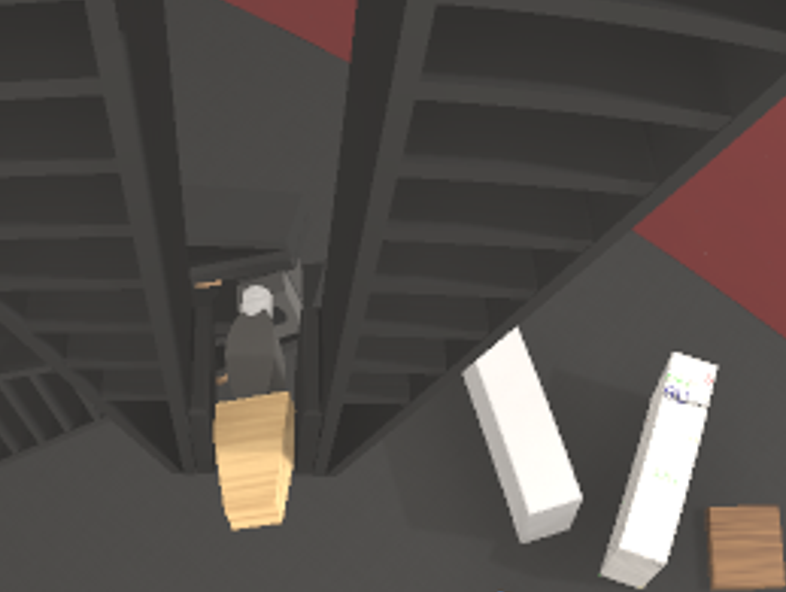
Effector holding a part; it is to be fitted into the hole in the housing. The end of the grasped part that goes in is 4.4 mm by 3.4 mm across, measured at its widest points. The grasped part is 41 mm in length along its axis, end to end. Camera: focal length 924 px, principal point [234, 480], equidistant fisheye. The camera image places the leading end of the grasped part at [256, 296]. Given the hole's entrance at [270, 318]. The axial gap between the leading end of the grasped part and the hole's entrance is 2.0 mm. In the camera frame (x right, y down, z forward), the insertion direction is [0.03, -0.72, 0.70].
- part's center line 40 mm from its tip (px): [253, 508]
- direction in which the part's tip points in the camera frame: [0.03, -0.77, 0.63]
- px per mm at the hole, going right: 6.4
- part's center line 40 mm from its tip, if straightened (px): [253, 490]
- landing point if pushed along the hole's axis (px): [256, 289]
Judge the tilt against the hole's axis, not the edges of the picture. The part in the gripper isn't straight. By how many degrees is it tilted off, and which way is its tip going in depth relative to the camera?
5°, tip toward the camera
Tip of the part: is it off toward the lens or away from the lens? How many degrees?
Toward the lens, 5°
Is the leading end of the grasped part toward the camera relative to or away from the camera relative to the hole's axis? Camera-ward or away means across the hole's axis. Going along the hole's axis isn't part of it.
toward
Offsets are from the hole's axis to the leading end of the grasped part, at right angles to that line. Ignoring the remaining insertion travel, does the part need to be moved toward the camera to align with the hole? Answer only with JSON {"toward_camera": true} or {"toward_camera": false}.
{"toward_camera": false}
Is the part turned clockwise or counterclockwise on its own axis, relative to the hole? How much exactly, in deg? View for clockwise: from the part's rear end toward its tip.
Can't tell exactly from this view: somewhere between 25° clockwise and 6° counterclockwise. I'd look again from closer, or from another side.
